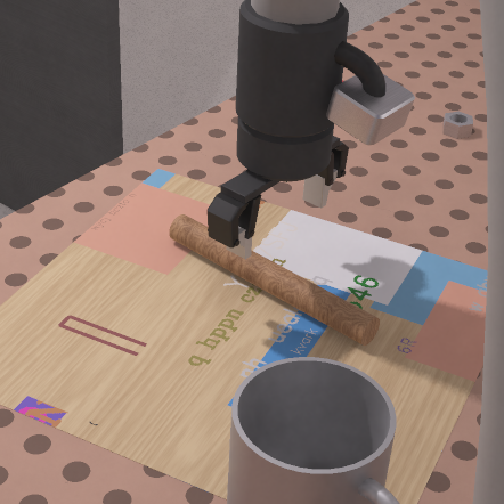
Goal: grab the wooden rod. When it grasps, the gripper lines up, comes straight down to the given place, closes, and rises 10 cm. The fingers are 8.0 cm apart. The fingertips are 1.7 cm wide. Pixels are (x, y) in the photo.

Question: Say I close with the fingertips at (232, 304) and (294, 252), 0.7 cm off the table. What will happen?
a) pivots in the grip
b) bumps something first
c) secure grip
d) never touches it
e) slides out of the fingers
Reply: c
